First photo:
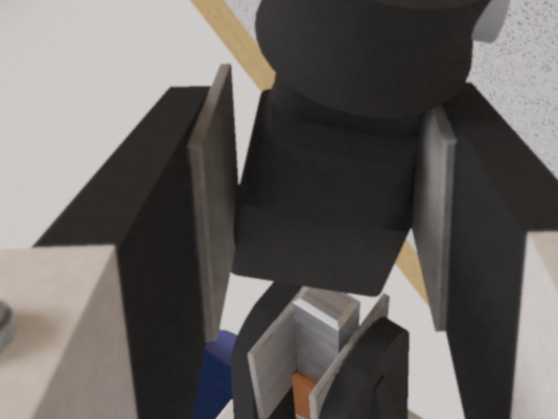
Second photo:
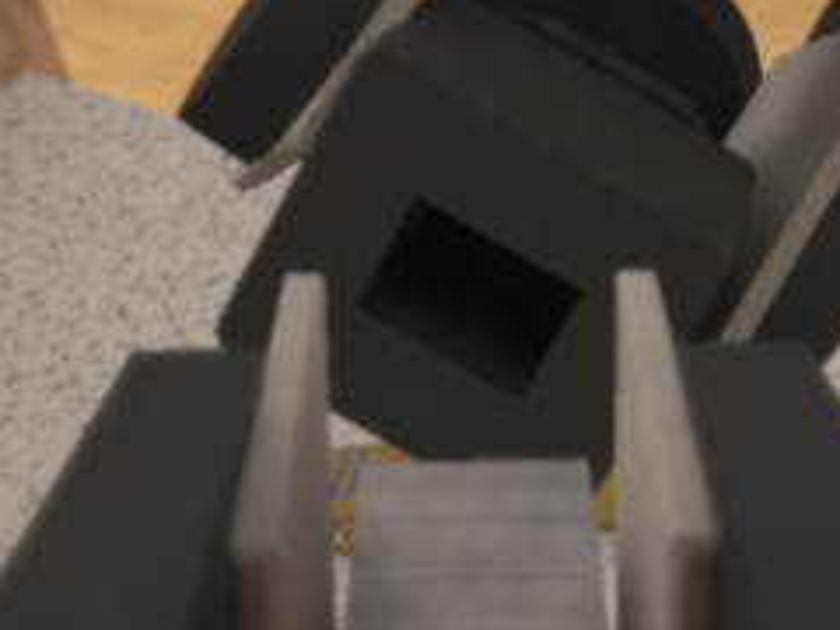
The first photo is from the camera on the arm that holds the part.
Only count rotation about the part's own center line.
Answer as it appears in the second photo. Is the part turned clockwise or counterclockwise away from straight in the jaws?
counterclockwise
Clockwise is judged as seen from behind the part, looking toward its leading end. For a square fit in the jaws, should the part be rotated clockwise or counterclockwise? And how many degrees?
8° counterclockwise
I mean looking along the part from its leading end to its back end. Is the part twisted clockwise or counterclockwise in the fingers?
counterclockwise
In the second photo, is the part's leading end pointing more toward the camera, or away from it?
toward
